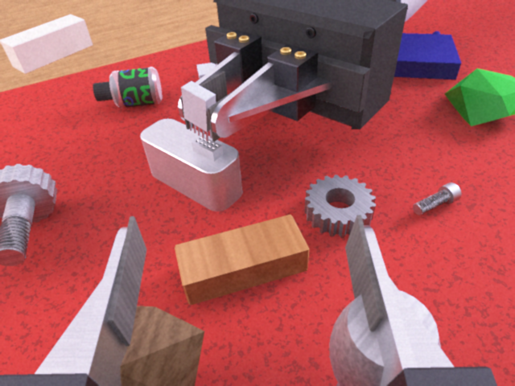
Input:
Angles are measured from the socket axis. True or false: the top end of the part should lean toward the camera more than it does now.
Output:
False
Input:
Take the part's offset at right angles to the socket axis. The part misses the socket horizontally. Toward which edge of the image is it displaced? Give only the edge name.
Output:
left
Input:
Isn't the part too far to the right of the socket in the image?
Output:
No
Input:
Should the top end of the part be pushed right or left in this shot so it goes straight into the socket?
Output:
Left.
